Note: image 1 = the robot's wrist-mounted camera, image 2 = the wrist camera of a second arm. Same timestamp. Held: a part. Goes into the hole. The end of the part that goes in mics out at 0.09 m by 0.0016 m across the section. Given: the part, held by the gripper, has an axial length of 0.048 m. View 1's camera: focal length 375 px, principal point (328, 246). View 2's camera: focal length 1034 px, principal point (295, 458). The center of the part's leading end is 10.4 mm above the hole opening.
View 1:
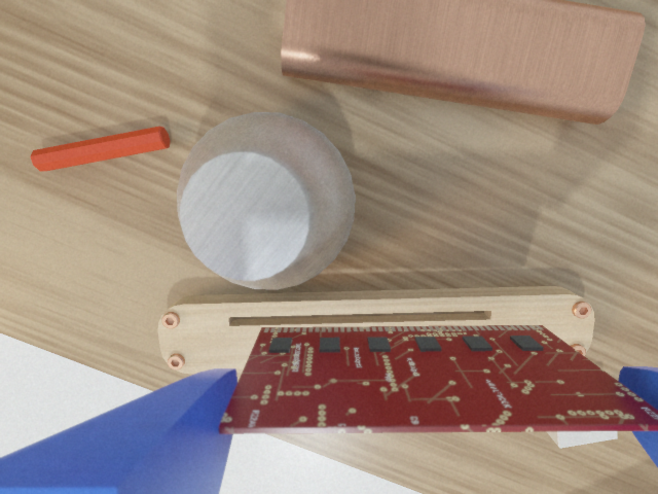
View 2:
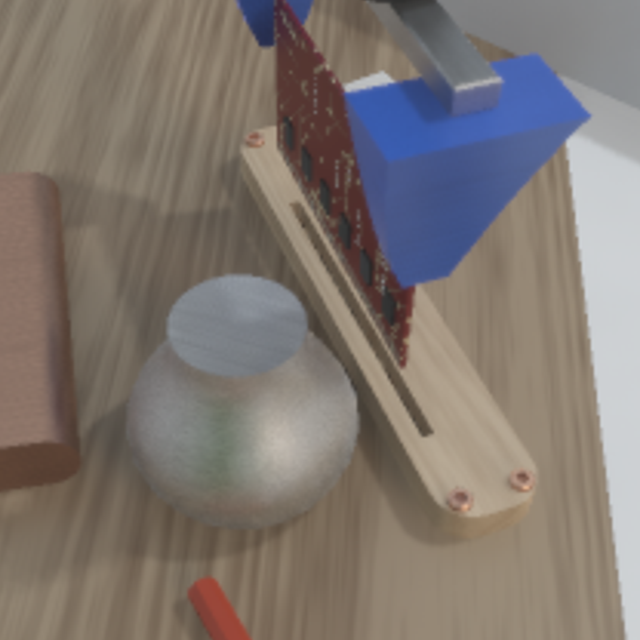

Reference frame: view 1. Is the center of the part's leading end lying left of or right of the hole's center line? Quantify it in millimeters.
right, 12.4 mm
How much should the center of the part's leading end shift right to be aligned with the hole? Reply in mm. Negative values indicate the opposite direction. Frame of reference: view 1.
-12.4
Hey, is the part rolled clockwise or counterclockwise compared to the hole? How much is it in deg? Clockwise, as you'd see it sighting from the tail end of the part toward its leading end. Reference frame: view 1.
clockwise, 1°
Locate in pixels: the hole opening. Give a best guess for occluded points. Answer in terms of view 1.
(359, 318)
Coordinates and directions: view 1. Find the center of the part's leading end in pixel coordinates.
(401, 328)
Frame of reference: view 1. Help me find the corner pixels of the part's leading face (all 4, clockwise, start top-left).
(268, 327), (534, 324), (534, 329), (268, 331)
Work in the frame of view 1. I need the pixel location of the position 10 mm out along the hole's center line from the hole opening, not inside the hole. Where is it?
(361, 330)
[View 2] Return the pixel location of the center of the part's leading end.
(335, 248)
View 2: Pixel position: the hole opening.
(355, 308)
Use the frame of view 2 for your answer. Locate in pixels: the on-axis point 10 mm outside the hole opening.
(357, 280)
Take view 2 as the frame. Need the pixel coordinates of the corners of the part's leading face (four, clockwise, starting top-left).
(280, 154), (285, 152), (402, 361), (396, 362)
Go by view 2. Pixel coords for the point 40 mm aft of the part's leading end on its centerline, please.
(339, 118)
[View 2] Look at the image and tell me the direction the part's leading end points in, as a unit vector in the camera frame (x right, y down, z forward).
[0.01, 0.60, 0.80]
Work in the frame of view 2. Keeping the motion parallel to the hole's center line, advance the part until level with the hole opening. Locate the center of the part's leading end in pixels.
(334, 277)
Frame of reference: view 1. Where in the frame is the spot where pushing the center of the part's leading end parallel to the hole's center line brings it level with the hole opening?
(395, 315)
